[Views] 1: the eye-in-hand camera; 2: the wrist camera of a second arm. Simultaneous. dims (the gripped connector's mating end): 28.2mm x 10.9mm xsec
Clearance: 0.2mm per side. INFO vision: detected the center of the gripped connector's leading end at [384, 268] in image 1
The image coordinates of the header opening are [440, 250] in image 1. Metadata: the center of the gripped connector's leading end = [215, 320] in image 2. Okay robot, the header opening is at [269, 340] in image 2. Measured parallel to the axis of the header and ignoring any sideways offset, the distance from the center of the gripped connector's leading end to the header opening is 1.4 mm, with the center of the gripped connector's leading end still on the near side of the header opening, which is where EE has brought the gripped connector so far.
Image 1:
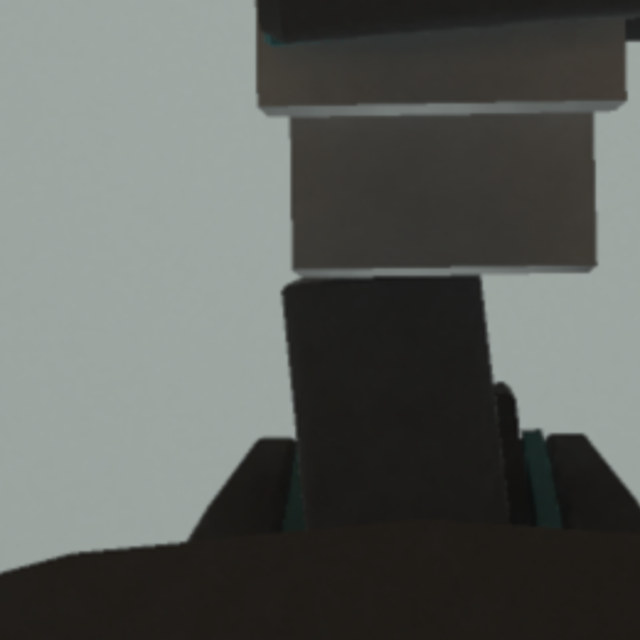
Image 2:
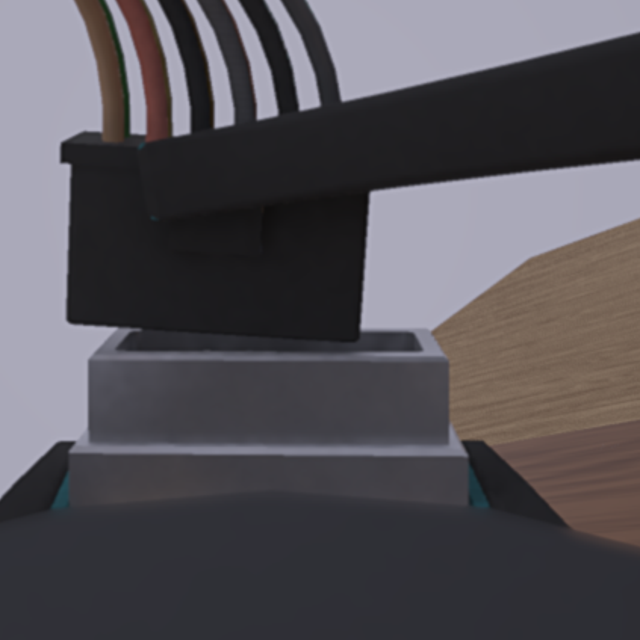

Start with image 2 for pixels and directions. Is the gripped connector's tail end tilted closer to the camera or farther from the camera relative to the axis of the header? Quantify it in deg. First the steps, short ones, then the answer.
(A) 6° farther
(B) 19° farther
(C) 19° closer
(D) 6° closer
If it were straight, the gripped connector would be seen about 81° from end-on
It's seen about 75° from end-on
Its tail end leans 81 - 75 = 6° closer to the camera, so its leading end points farther from the camera
So: D

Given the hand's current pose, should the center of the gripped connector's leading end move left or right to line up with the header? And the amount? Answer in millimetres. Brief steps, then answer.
Leading end at [215, 320], header at [269, 340]
Gap along the axis ≈ 1.4 mm
Pushed straight in, it lands at [215, 334]
Its miss has a component of 54.0 px left
Scale that way ≈ 10.24 px/mm
Offset = 54.0 / 10.24 = 5.3 mm
So: right, 5.3 mm

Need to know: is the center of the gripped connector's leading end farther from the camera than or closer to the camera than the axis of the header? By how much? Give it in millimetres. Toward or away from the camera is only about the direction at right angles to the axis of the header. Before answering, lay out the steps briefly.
Image 2: leading end at [215, 320], header at [269, 340]
Image 1: leading end at [384, 268], header at [440, 250]
Let g be the gap along the axis, d the offset away from image 2's camera, and s the offset to the right in image 2
s ≈ -5.3 mm
In image 2 it looks 2.1 mm out along the axis: 0.98 g + 0.18 d = 2.1
In image 1 it looks -3.4 mm across the axis (right is positive): -1.0 d - 0.04 s = -3.4
Solving: g = 1.5 mm, d = 3.6 mm
So: farther, 3.6 mm

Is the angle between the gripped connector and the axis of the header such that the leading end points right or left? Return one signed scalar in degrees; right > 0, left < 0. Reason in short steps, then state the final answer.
Leading end at [215, 320]
10 mm back along its center line: [220, 221]
If it were straight, that would be at [215, 219]
The difference has a component of 5.7 px right
At about 10.18 px/mm, that's 5.7 / 10.18 = 0.6 mm
Its tail end leans asin(0.6 / 10) = 3° that way, so its leading end points left
So: -3

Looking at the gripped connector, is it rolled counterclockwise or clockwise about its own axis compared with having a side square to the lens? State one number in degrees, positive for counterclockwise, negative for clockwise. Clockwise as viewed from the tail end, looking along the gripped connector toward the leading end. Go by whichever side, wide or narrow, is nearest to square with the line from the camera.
-4
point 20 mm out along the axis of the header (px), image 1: [446, 599]
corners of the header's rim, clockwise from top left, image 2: [130, 330], [413, 331], [425, 352], [112, 351]
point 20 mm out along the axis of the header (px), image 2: [269, 133]
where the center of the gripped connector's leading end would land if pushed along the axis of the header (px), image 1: [384, 244]

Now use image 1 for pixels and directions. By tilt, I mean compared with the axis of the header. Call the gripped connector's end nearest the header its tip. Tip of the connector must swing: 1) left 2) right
2

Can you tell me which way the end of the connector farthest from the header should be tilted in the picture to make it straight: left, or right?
Left
